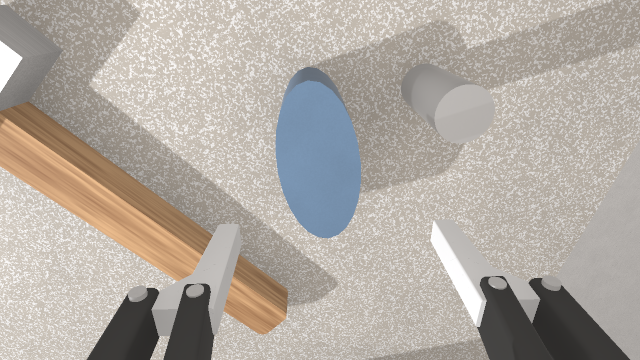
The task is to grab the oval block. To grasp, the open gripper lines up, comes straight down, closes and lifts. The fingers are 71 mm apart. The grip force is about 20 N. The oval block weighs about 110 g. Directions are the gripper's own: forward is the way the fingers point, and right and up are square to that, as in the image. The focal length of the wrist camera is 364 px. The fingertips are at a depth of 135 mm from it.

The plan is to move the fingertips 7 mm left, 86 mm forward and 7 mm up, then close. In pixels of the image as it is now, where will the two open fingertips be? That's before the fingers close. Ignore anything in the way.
(251, 139) and (375, 137)

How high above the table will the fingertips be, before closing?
11 mm

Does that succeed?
Yes

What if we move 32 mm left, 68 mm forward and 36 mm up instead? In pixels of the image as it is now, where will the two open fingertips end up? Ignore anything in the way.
(189, 96) and (334, 95)

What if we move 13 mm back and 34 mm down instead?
(243, 331) and (431, 326)
